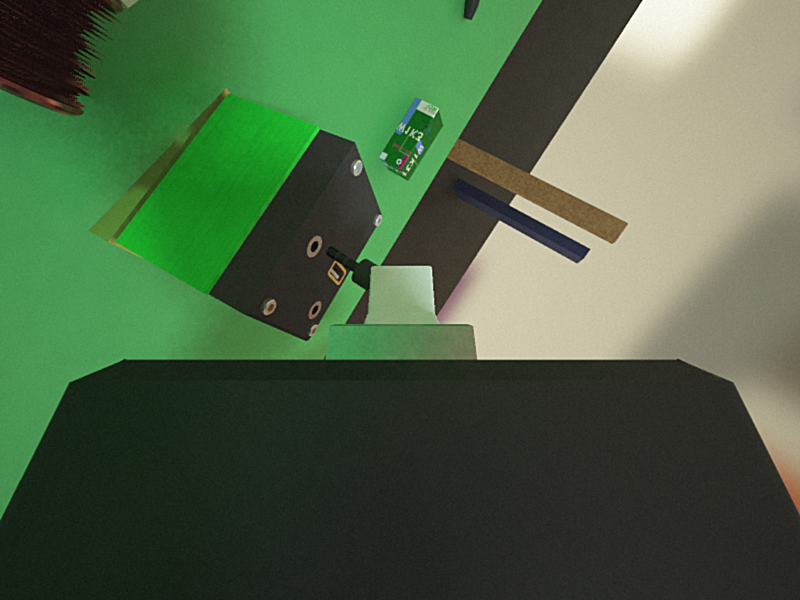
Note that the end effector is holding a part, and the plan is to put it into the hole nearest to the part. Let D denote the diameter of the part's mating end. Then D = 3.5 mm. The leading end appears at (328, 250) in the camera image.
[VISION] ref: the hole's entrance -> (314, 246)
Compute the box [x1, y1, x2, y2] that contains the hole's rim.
[310, 240, 318, 252]
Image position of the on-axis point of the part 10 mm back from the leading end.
(351, 264)
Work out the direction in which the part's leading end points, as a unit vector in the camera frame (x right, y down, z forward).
[-0.80, -0.51, 0.30]
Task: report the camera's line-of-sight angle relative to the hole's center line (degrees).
59.1
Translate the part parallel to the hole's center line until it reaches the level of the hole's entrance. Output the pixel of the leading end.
(313, 243)
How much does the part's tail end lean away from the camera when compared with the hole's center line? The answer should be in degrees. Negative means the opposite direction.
-3.3
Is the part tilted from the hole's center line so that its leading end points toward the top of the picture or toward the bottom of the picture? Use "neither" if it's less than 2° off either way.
Up
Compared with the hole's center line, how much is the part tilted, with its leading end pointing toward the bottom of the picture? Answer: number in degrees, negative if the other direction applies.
-6.3
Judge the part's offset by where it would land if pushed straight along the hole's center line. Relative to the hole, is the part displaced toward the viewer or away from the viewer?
Toward the viewer
